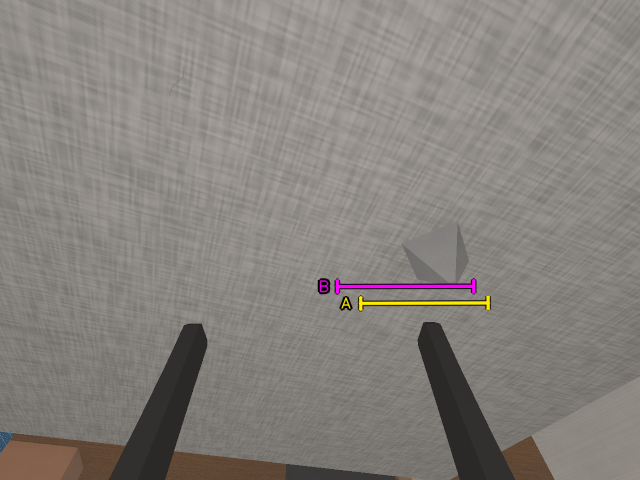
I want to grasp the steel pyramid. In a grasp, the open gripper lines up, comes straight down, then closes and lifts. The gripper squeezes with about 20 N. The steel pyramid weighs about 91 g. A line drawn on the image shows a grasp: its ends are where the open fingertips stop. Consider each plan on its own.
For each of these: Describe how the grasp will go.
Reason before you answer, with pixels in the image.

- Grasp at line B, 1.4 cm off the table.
Open fingertips: (337, 286) and (473, 286)
Way in: clear.
The fingers overlap it by 0.5 cm from their tips.
They only catch its edge, so the first finger pushes it aside.
Answer: A finger catches its edge, and pushes it aside.

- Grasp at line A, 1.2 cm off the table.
Open fingertips: (360, 303) and (488, 302)
Way in: clear.
Between the pads: nothing. They close 1.2 cm to the side of it.
Answer: The fingers miss it, and close on air.
